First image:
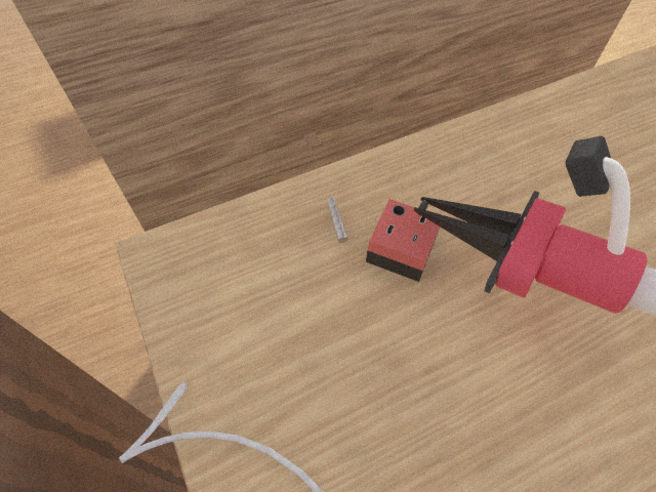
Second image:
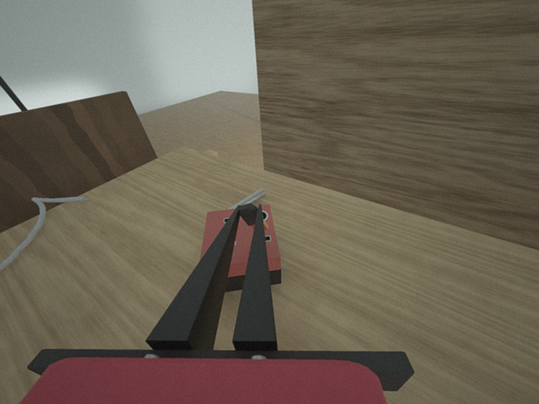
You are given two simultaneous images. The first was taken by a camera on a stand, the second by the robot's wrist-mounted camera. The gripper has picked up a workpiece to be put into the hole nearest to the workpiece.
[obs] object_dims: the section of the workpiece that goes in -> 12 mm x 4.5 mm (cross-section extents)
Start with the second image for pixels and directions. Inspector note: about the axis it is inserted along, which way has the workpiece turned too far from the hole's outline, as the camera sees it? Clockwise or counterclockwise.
clockwise

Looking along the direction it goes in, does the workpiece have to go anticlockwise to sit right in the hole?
Yes

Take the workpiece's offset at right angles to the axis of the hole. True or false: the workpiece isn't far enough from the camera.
False

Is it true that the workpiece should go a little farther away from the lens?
No

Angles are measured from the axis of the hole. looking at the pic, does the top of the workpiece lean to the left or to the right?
left
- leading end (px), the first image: [422, 212]
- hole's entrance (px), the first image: [423, 218]
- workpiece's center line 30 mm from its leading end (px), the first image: [422, 205]
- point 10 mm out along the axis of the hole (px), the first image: [424, 213]
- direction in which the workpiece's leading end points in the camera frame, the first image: [0.17, 0.22, 0.96]
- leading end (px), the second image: [262, 229]
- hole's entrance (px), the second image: [263, 239]
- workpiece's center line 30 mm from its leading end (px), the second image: [245, 207]
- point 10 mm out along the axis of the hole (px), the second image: [262, 231]
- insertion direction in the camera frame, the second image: [0.04, 0.76, 0.65]
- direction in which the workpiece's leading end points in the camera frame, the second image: [0.42, 0.67, 0.61]
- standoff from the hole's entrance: 10.0 mm
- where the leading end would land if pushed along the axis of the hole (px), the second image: [262, 236]
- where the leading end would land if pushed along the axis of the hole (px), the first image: [420, 218]

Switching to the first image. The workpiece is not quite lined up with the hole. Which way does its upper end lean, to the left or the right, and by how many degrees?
To the left, 3°
